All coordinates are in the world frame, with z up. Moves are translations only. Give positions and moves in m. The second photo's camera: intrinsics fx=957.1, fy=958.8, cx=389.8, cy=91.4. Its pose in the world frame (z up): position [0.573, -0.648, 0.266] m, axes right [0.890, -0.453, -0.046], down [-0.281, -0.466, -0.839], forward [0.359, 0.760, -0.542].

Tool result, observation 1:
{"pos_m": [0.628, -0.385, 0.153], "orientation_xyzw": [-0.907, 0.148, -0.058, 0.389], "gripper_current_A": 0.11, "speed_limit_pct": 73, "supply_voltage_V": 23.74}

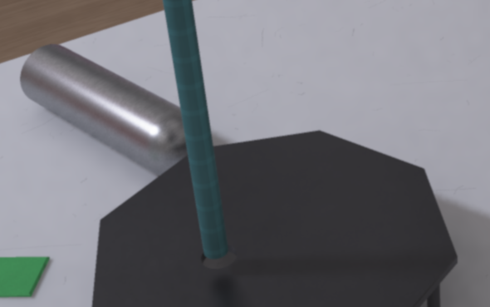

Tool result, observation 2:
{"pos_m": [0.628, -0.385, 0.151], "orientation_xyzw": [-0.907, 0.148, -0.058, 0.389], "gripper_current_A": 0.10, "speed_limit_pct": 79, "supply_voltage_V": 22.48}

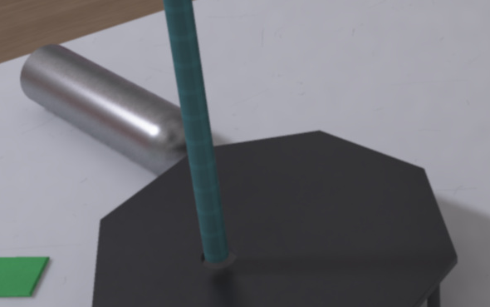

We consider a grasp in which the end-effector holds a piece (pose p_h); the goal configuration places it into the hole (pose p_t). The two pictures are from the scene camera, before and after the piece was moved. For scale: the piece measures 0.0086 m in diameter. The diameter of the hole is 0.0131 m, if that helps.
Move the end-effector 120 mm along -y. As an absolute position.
[0.628, -0.505, 0.151]
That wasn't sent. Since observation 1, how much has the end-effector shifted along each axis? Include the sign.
[0.000, 0.000, -0.002]
